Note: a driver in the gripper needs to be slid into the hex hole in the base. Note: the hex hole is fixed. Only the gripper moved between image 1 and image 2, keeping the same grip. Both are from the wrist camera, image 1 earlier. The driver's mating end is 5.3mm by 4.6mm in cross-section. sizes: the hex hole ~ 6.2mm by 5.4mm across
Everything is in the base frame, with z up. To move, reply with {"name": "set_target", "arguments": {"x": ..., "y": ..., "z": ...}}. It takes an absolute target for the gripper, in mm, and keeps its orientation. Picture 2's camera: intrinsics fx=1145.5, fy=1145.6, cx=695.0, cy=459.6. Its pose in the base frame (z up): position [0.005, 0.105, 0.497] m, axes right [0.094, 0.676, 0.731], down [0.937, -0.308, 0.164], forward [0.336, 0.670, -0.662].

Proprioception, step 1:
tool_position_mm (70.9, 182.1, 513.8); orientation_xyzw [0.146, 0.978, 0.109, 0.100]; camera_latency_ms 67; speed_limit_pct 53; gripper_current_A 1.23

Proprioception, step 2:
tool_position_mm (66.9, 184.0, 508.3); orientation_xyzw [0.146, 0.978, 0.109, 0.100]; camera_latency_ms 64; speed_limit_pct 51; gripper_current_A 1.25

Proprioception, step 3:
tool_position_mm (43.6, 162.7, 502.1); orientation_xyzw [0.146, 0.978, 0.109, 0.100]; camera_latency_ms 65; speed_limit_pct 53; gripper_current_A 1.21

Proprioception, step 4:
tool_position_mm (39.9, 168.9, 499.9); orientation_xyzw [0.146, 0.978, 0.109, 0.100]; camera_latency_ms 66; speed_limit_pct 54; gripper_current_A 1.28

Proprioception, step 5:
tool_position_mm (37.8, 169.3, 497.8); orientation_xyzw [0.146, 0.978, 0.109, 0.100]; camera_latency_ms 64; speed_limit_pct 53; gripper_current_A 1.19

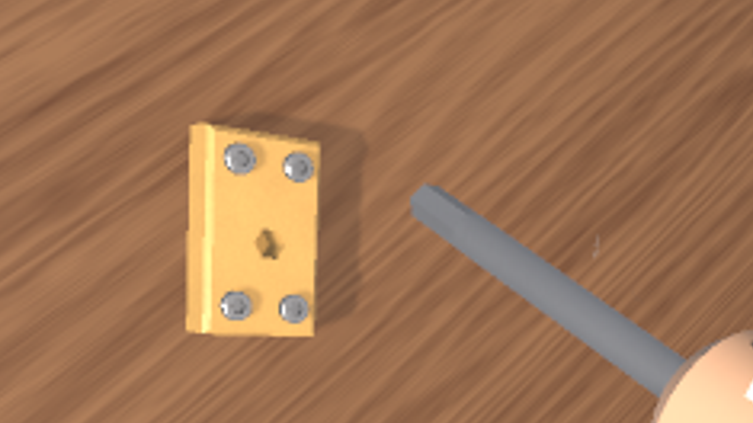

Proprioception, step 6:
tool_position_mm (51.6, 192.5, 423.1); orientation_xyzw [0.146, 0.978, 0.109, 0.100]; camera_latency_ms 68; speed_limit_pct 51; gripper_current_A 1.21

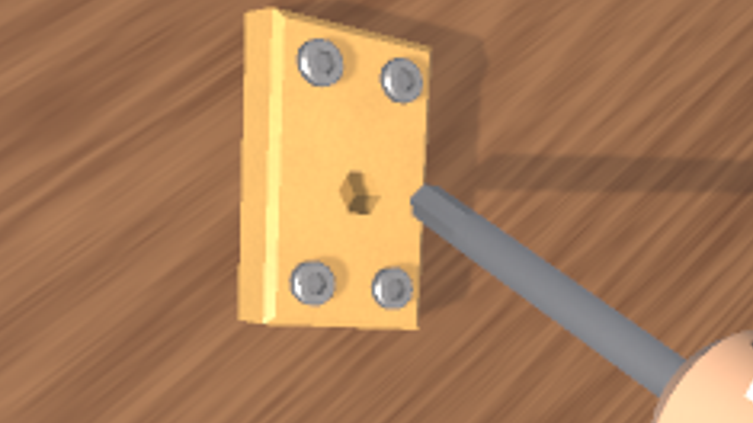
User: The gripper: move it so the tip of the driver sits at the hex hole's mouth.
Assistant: {"name": "set_target", "arguments": {"x": 49.4, "y": 183.7, "z": 422.1}}
